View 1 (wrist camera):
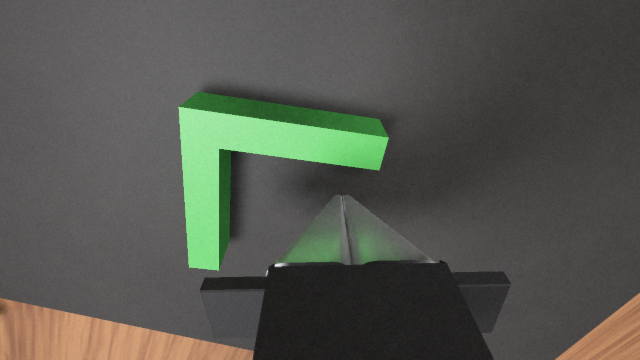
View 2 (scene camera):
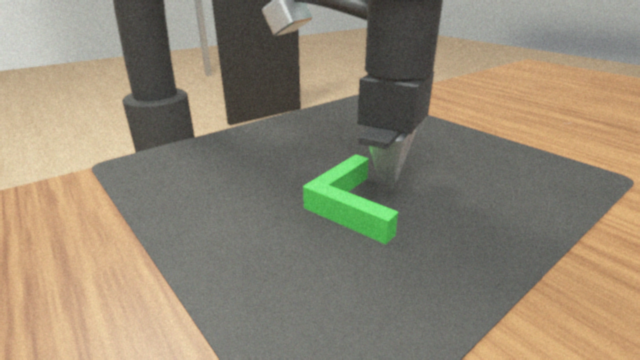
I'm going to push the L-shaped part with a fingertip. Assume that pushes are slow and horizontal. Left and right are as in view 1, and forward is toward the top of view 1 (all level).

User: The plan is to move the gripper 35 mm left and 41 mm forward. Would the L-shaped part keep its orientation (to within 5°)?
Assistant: No
